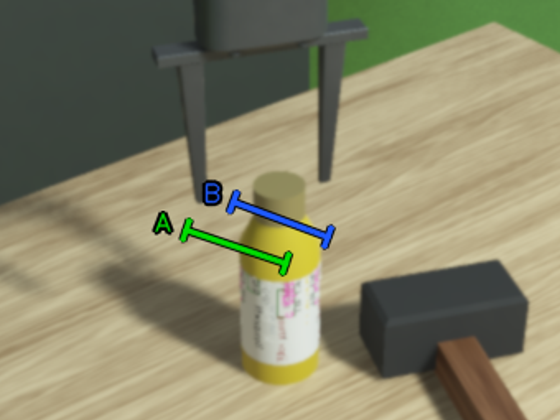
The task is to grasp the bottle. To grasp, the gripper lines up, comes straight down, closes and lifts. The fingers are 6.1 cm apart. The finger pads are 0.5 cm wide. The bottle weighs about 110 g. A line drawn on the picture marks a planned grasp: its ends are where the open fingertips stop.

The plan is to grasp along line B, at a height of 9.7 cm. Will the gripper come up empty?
No.
